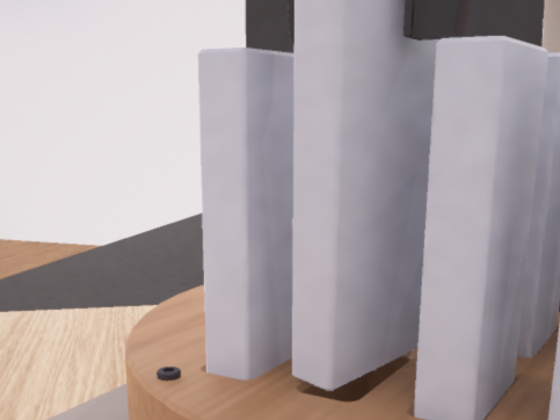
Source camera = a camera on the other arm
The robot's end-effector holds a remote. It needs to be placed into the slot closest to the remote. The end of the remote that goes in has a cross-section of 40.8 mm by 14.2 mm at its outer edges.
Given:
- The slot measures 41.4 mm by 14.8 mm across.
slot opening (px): (359, 370)
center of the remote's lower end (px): (359, 361)
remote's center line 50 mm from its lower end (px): (368, 175)
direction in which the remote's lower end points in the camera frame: [0.00, 0.92, 0.39]
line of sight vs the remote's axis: 66 degrees
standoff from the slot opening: 1.9 mm
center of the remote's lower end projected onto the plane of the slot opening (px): (359, 368)
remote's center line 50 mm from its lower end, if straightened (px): (366, 172)
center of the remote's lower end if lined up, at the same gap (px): (359, 364)
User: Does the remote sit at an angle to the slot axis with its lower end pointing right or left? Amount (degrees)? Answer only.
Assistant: 0 degrees
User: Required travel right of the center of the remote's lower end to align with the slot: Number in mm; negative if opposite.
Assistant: 0.0
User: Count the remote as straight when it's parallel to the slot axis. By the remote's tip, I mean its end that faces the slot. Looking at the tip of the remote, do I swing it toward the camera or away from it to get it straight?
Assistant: Toward
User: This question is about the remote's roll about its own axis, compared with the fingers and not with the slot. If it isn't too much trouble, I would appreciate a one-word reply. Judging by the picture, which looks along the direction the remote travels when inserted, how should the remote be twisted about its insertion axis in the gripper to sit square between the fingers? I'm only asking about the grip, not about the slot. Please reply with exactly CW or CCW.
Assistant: CCW
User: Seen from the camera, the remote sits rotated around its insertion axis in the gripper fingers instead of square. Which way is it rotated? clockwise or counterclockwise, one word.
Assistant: clockwise
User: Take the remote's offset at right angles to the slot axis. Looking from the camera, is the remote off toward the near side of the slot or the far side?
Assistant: Far side
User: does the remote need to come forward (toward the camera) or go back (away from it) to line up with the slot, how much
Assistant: forward, 2.3 mm
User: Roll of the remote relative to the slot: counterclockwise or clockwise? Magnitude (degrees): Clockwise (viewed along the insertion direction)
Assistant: clockwise, 14 degrees
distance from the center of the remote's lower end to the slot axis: 2.3 mm
